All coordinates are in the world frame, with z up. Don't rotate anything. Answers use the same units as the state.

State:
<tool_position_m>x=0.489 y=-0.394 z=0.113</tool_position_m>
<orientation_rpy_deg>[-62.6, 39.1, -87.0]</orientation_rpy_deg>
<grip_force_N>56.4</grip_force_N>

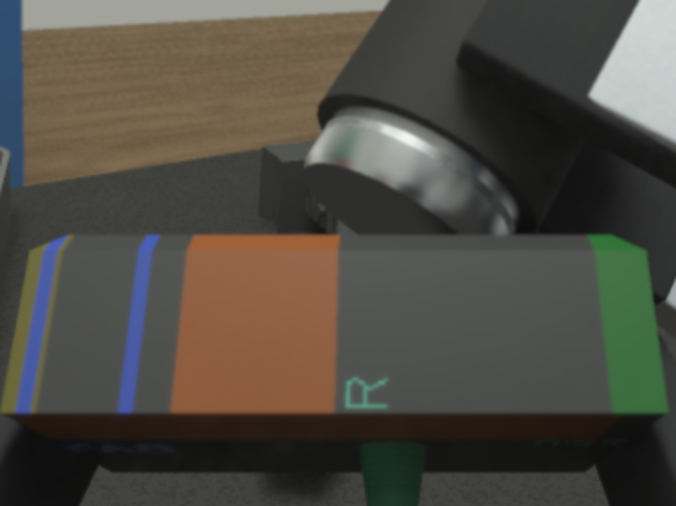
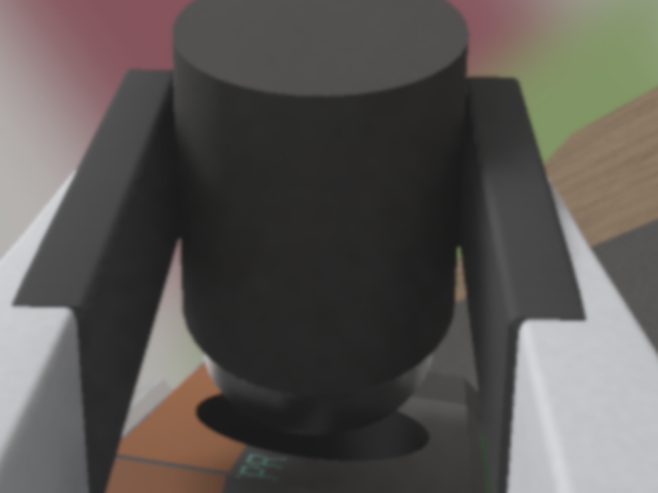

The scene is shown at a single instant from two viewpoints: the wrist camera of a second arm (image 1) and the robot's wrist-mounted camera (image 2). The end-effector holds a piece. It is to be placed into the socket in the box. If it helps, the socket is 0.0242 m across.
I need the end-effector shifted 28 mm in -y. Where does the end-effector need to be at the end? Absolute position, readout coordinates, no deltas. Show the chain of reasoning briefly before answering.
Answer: Now at x=0.489 y=-0.394 z=0.113
Move by x=0.000 y=-0.028 z=0.000
x: 0.489 + 0.000 = 0.489
y: -0.394 - 0.028 = -0.422
z: 0.113 + 0.000 = 0.113
Answer: x=0.489 y=-0.422 z=0.113
